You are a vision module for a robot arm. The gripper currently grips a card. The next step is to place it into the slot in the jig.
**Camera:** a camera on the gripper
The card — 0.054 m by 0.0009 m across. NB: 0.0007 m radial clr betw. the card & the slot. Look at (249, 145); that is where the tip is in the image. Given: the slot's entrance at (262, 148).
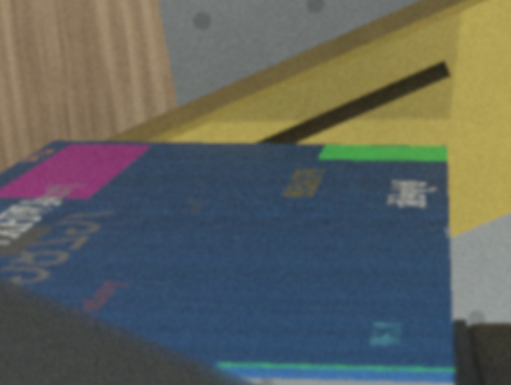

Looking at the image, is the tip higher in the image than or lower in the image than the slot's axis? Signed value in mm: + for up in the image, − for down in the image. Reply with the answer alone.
0.7
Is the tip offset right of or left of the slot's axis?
Left
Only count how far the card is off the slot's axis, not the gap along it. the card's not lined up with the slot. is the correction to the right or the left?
to the right
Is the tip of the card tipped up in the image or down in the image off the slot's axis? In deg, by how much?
Up, 0.5°
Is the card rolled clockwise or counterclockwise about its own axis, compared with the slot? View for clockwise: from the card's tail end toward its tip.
Clockwise
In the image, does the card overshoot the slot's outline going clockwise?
Yes.
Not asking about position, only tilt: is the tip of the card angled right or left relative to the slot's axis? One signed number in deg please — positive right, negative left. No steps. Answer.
1.0
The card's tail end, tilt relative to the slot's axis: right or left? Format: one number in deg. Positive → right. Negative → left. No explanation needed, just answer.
-1.0
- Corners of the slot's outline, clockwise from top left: (81, 217), (444, 60), (451, 76), (88, 232)
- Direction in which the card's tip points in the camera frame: [0.06, -0.22, 0.97]
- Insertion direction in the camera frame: [0.04, -0.21, 0.98]
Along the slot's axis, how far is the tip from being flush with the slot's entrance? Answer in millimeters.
Unclear from nearly end-on: roughly 0 to 12 mm. A side view would help.
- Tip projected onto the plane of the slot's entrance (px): (251, 143)
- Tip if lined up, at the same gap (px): (260, 151)
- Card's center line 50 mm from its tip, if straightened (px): (182, 234)
